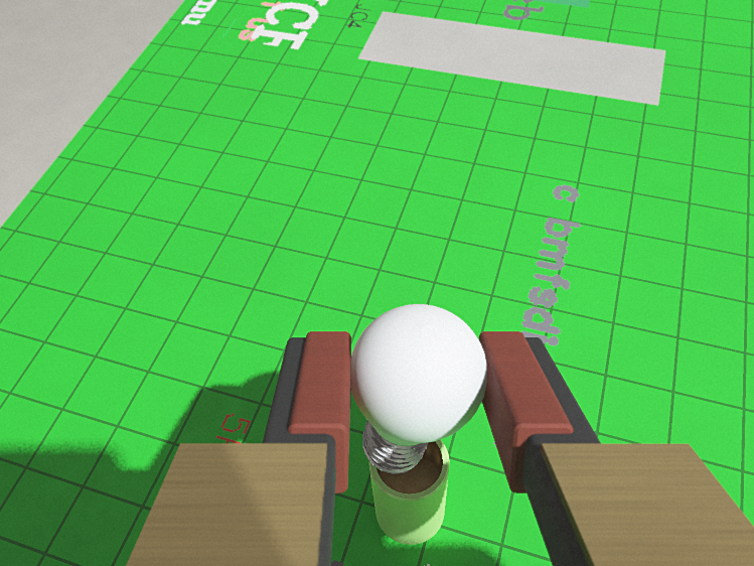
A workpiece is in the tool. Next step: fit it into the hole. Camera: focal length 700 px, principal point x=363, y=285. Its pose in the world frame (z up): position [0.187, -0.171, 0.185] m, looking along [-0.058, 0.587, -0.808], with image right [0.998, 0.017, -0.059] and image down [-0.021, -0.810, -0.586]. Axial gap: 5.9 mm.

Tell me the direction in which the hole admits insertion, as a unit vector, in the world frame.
[0.00, 0.00, -1.00]
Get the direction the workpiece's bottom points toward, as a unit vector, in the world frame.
[-0.18, -0.07, -0.98]
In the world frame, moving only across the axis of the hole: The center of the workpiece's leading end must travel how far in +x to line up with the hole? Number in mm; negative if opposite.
4
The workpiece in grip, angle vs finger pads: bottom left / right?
Left
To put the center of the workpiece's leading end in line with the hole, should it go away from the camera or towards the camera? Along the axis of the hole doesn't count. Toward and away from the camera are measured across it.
Towards
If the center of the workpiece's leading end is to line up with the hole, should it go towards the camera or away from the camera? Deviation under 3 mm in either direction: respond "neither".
neither
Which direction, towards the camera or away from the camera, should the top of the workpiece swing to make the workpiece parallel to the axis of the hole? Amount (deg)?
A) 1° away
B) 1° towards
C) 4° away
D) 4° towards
D
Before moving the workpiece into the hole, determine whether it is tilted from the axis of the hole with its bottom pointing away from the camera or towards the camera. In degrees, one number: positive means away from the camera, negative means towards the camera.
-4
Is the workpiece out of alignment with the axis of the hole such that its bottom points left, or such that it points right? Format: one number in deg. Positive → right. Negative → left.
-11
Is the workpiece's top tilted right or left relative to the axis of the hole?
Right
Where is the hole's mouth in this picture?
x=409, y=460
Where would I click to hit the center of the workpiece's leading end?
x=392, y=445
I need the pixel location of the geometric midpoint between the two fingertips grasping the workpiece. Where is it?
x=414, y=359
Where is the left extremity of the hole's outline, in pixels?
x=375, y=461
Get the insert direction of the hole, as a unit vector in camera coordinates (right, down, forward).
[0.06, 0.59, 0.81]
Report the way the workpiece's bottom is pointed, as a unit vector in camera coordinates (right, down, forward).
[-0.13, 0.63, 0.76]
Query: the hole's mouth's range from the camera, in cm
16.3 cm
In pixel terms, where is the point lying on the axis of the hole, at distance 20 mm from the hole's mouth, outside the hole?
x=408, y=422
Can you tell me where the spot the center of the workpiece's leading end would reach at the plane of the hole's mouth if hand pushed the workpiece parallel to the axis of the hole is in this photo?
x=393, y=456
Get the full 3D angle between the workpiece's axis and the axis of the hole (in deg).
11°
